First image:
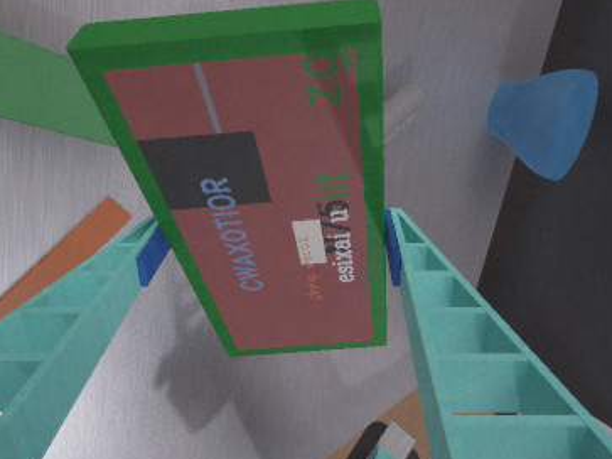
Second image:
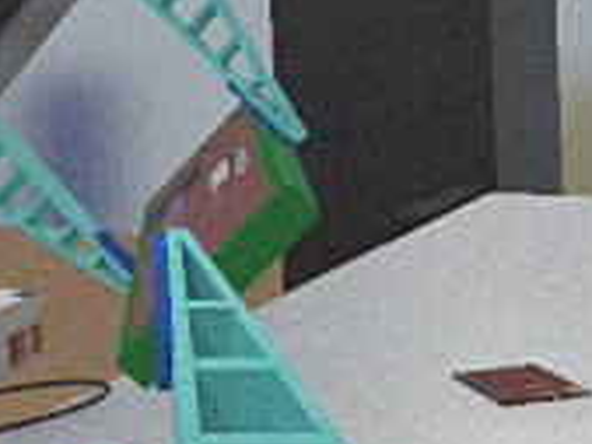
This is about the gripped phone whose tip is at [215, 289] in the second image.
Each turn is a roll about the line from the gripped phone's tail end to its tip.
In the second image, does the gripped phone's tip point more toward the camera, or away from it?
Toward

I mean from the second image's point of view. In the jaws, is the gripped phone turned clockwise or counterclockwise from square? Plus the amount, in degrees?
Clockwise, 2.2°
